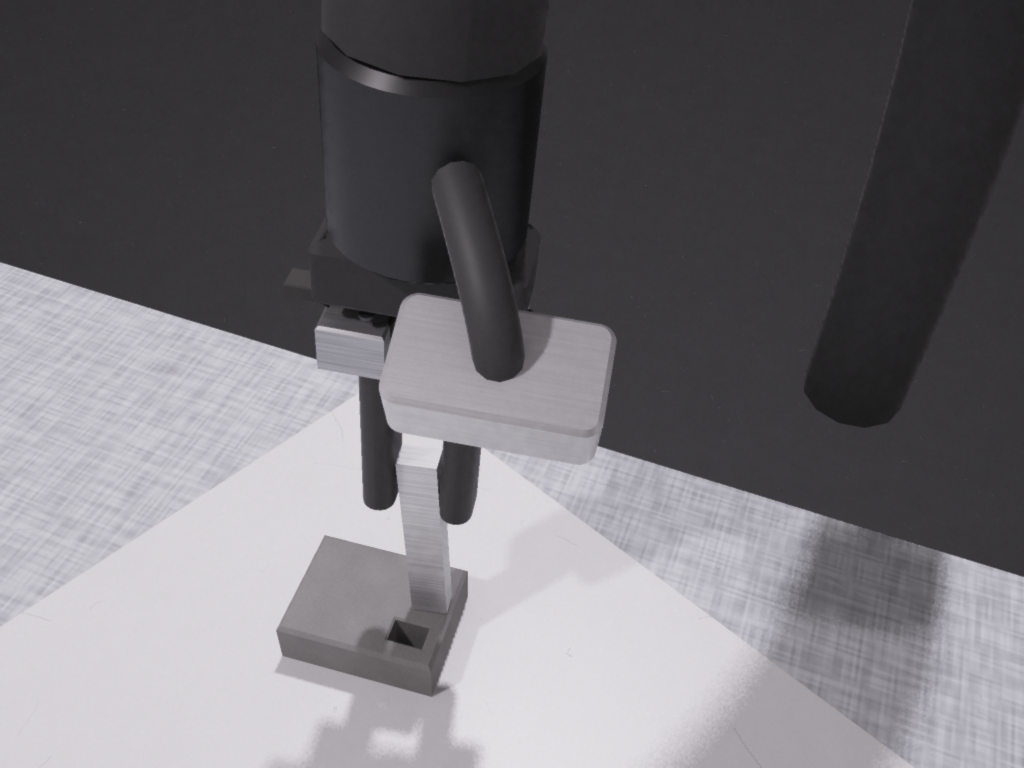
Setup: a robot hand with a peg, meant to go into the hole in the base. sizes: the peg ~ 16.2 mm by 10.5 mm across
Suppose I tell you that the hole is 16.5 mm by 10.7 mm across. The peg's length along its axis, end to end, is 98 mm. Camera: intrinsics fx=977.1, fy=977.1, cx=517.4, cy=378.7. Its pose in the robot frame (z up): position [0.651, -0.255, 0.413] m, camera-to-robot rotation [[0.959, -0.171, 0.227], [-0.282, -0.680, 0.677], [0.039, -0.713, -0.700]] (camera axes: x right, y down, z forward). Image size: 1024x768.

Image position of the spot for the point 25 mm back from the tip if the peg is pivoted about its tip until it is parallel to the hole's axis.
(430, 570)
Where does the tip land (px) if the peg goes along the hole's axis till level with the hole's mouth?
(432, 604)
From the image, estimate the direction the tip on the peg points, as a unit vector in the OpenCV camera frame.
[-0.01, 0.73, 0.68]
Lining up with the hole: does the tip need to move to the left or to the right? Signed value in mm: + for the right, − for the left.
-11
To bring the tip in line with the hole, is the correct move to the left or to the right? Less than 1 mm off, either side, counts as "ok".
left
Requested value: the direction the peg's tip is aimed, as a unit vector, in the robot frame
[0.02, -0.04, -1.00]
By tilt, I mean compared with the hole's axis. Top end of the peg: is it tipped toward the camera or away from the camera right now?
away
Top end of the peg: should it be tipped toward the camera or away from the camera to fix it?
toward
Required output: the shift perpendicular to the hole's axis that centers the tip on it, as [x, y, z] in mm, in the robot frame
[-13.6, -11.8, 0.0]
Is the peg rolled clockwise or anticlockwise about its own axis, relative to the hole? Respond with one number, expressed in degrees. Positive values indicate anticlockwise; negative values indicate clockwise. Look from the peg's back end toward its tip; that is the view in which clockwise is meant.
6
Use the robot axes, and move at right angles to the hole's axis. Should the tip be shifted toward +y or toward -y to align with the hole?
-y
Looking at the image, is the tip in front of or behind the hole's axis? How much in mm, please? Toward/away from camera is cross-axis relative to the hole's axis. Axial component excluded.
14 mm behind
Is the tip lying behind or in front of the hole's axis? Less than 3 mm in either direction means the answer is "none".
behind
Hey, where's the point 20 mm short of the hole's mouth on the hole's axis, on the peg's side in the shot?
(406, 608)
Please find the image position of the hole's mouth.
(408, 633)
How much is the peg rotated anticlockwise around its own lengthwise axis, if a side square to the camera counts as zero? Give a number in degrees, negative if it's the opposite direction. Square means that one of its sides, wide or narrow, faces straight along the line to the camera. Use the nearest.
-17
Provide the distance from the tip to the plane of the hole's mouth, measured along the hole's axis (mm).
2
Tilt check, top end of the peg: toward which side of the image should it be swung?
Right
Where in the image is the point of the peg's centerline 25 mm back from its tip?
(429, 568)
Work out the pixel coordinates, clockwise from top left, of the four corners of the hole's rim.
(395, 618), (429, 627), (421, 648), (386, 638)
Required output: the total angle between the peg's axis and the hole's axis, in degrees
2
